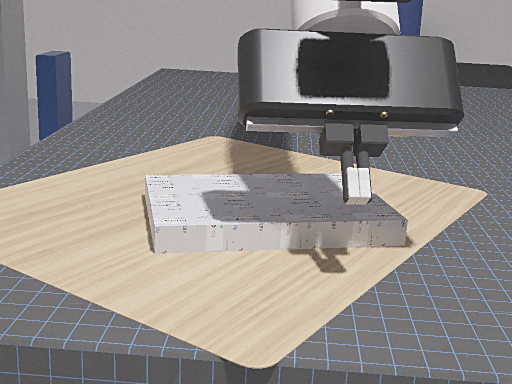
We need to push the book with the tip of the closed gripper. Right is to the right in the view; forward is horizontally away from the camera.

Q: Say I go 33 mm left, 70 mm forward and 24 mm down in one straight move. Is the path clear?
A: Yes.
